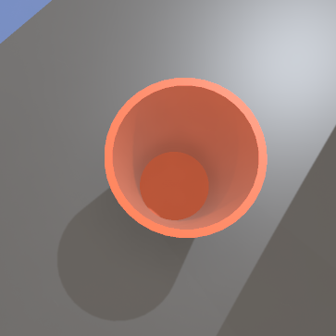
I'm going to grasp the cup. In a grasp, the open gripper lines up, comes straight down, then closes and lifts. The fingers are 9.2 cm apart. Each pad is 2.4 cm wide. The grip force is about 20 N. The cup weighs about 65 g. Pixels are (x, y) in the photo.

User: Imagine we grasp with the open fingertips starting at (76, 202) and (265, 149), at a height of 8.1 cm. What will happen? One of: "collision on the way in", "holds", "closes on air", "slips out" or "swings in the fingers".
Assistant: holds
